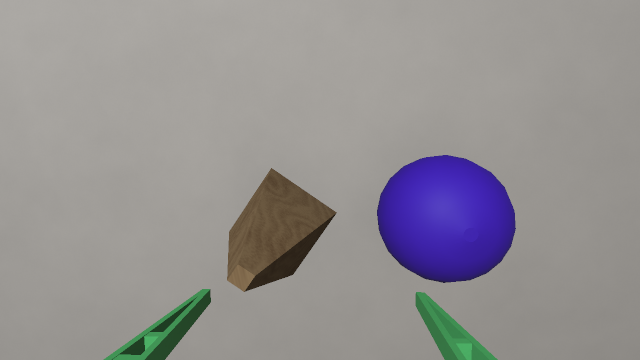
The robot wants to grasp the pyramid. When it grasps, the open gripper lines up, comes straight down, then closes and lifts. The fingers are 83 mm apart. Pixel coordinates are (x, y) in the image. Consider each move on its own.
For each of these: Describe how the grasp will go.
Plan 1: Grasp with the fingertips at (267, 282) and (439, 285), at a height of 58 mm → A finger hits the pyramid on the way in.
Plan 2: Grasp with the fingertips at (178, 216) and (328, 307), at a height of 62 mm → It's held firmly, and lifts cleanly.
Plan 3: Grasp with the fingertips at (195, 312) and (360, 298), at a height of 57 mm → The fingers miss it, and close on air.
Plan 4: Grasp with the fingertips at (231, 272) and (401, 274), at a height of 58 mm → It slips out as the fingers close.
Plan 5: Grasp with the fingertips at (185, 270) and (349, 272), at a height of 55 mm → It slips out as the fingers close.
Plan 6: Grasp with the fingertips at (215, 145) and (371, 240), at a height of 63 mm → The fingers miss it, and close on air.
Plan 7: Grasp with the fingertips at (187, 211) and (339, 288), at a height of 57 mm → It's held firmly, and lifts cleanly.
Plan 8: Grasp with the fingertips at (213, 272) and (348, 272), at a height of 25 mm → It slips out as the fingers close.
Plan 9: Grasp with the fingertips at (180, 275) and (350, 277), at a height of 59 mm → It slips out as the fingers close.
